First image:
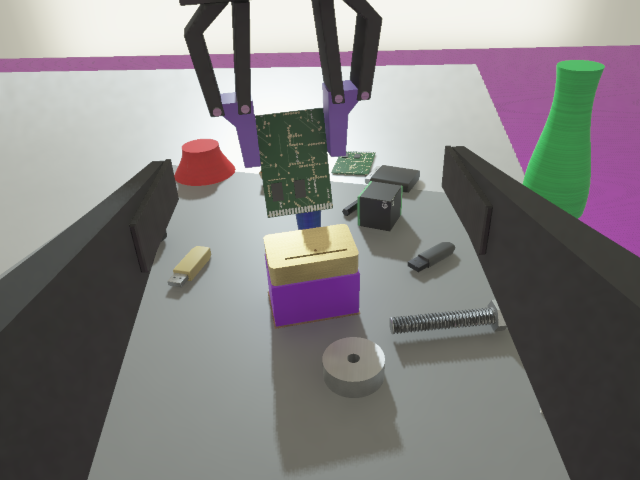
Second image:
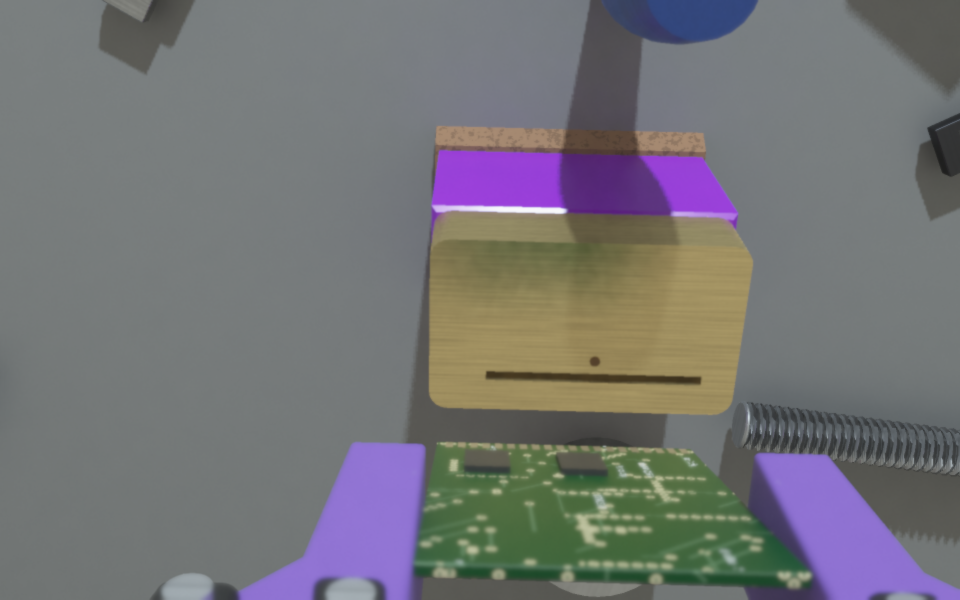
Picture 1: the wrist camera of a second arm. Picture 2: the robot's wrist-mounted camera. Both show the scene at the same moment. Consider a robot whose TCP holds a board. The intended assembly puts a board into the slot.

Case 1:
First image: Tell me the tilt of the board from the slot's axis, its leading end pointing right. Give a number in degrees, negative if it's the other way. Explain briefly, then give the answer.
Leading end at [300, 213]
50 mm back along its center line: [290, 131]
If it were straight, that would be at [296, 140]
The difference has a component of 5.4 px left
At about 1.73 px/mm, that's 5.4 / 1.73 = 3.1 mm
Its back end leans asin(3.1 / 50) = 4° that way, so its leading end points right
Final answer: 4
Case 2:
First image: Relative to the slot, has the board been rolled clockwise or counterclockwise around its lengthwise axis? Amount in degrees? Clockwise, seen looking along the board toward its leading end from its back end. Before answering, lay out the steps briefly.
Across its leading end, its midline runs from [267, 217] to [332, 208]
Matched to the slot, that would run from [267, 217] to [332, 208]
So it's rolled about 0°
Final answer: 0°
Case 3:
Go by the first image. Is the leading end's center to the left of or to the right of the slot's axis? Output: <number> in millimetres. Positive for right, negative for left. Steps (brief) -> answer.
Leading end at [300, 213], slot at [316, 254]
Gap along the axis ≈ 31.8 mm
Pushed straight in, it lands at [302, 252]
Its miss has a component of 13.4 px left
Scale that way ≈ 1.52 px/mm
Offset = 13.4 / 1.52 = 8.8 mm
Final answer: -8.8
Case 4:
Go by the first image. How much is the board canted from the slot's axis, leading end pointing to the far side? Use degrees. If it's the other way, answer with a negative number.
-21
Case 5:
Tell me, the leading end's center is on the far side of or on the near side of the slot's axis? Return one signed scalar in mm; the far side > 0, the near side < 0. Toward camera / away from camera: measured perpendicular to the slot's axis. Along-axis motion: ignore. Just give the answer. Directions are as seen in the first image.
2.9
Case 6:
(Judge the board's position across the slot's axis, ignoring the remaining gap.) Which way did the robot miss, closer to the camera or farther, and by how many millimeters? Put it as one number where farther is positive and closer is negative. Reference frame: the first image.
+2.9 mm
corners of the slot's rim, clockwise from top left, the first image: [284, 258], [346, 248], [347, 250], [285, 260]
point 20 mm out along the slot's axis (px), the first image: [315, 230]
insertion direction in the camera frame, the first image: [0.02, 0.77, 0.64]
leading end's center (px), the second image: [563, 450]
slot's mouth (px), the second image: [593, 378]
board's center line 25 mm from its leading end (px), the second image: [578, 487]
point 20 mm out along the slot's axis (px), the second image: [604, 434]
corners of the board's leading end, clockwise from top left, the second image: [438, 441], [688, 448], [688, 458], [438, 451]
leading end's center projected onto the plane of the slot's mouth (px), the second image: [552, 358]
